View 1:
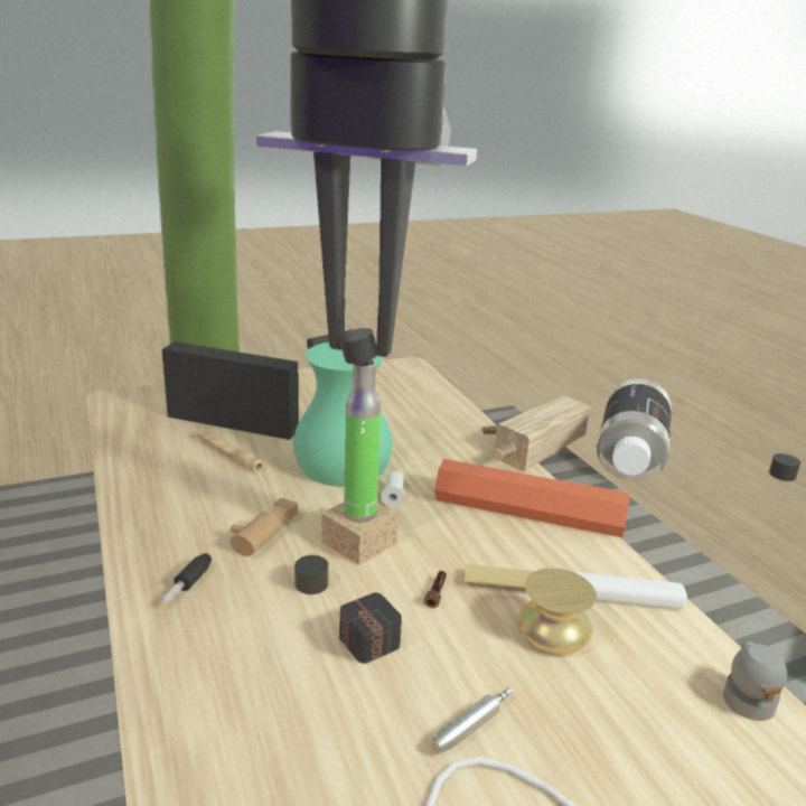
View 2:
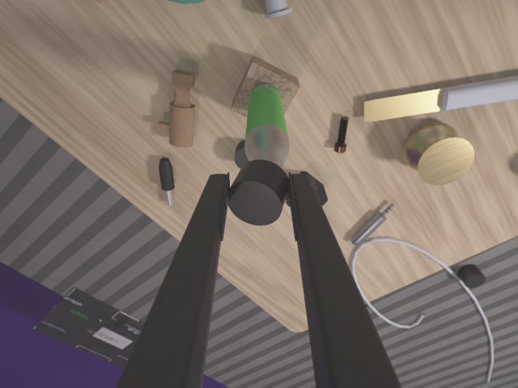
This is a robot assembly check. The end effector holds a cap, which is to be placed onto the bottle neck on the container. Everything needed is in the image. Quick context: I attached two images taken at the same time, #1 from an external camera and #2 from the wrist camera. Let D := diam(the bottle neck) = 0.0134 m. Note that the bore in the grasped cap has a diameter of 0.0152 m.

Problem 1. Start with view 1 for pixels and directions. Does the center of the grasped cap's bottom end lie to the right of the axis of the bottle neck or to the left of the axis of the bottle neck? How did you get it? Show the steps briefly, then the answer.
Leading end at (361, 357), bottle neck at (364, 362)
Gap along the axis ≈ 2.8 mm
Pushed straight on, it lands at (361, 361)
Its miss has a component of 3.0 px left
Scale that way ≈ 1.74 px/mm
Offset = 3.0 / 1.74 = 1.7 mm
Answer: left
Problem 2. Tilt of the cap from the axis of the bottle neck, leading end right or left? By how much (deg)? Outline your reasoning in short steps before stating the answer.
Leading end at (361, 357)
10 mm back along its center line: (357, 341)
If it were straight, that would be at (362, 340)
The difference has a component of 4.8 px left
At about 1.76 px/mm, that's 4.8 / 1.76 = 2.7 mm
Its rear end leans asin(2.7 / 10) = 16° that way, so its leading end points right
Answer: 16 deg right
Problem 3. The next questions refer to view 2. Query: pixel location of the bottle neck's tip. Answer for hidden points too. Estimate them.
(268, 178)
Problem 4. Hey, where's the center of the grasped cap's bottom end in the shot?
(263, 181)
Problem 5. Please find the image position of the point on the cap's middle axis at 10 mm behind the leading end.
(256, 197)
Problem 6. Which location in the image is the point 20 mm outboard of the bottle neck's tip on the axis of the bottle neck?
(270, 208)
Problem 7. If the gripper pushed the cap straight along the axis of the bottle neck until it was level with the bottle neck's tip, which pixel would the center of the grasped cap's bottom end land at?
(263, 177)
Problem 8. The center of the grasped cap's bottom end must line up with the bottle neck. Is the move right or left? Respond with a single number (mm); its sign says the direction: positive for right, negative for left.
1.9
